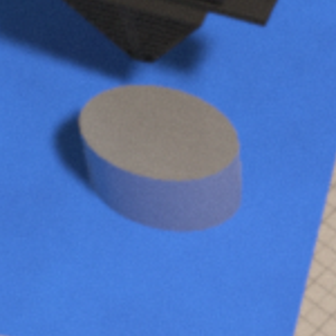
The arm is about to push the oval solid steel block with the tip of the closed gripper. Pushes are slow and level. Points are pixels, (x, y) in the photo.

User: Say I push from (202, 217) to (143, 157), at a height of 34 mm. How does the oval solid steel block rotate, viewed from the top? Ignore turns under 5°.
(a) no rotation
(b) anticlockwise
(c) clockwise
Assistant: c
